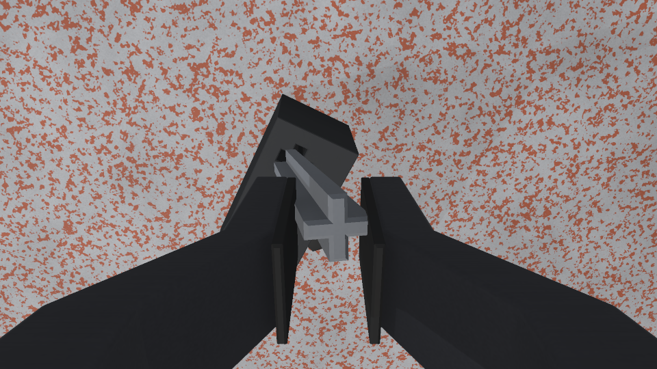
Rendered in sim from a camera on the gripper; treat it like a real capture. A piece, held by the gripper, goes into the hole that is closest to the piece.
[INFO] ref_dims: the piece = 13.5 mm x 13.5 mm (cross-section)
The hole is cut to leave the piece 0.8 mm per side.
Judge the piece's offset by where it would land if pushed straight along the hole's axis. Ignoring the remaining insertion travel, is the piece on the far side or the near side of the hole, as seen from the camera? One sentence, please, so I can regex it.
It is on the near side.
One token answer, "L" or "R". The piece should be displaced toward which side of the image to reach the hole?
R
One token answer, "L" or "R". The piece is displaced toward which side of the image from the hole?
L
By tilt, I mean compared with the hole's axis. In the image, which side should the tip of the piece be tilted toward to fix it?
Right
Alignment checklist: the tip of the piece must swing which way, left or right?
right
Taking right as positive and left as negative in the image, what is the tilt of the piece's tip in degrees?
-6°
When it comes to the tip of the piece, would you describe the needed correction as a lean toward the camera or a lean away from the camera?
Toward
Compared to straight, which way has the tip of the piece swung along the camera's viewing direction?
Away from the camera
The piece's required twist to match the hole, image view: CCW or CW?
CW
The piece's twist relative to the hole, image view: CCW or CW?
CCW
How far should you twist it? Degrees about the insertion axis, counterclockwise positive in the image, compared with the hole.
-27
